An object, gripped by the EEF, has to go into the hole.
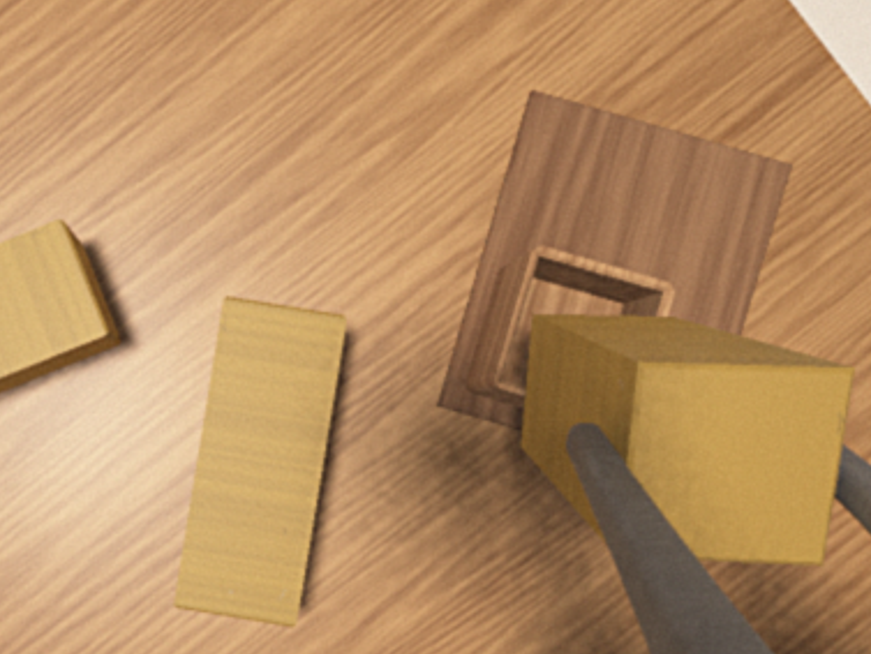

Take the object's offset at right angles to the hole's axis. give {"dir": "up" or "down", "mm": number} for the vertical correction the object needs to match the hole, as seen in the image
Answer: {"dir": "up", "mm": 12}
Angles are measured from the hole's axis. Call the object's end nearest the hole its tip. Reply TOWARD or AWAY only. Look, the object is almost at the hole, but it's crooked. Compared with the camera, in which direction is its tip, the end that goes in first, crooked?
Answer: AWAY
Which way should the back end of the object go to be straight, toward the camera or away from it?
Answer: Away from the camera, by 7°.
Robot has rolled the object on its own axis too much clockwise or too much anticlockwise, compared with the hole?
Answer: anticlockwise
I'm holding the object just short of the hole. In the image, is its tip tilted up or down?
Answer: Up
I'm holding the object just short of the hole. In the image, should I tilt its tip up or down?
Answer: Down
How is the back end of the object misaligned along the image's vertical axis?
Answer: Tilted down
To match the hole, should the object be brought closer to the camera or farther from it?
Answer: Farther
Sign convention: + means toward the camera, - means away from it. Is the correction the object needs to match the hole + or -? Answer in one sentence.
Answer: The correction is -.
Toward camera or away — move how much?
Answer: 5 mm away from the camera.
